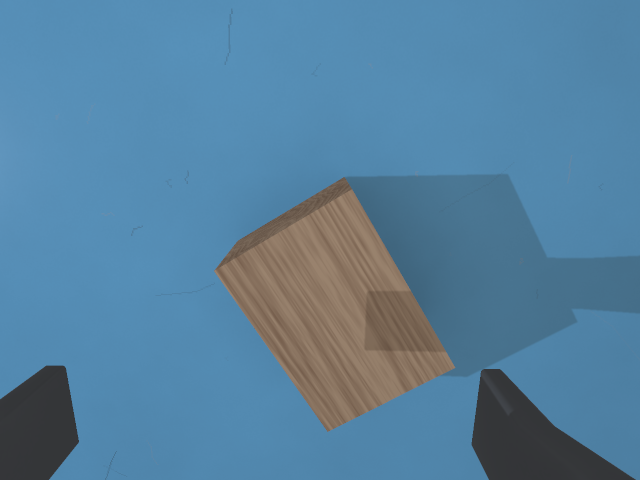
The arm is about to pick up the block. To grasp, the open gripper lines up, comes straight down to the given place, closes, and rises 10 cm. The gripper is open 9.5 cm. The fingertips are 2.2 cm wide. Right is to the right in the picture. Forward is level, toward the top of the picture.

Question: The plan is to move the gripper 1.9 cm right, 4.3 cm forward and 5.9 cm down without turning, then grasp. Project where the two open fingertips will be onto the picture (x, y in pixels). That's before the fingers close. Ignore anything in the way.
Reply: (207, 189) and (476, 191)

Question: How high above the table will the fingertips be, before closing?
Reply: 2.7 cm

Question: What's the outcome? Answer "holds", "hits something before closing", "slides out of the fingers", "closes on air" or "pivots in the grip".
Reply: slides out of the fingers
